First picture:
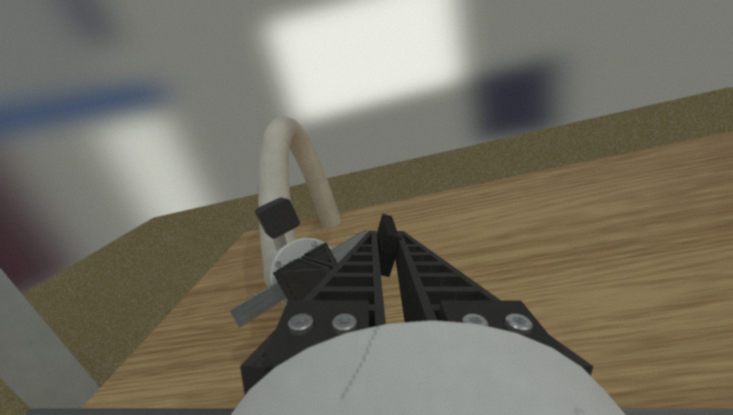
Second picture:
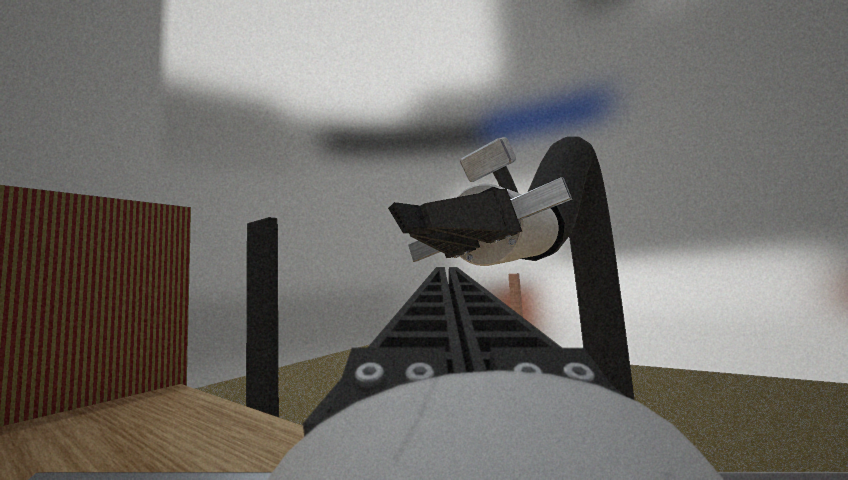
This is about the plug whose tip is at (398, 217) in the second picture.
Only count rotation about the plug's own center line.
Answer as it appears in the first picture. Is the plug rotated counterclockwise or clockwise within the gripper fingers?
clockwise

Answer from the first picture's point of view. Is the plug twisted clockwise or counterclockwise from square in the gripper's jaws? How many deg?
15° clockwise

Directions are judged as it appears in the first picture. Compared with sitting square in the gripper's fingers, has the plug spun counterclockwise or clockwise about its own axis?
clockwise

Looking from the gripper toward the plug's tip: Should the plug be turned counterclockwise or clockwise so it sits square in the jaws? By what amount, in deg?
15° counterclockwise
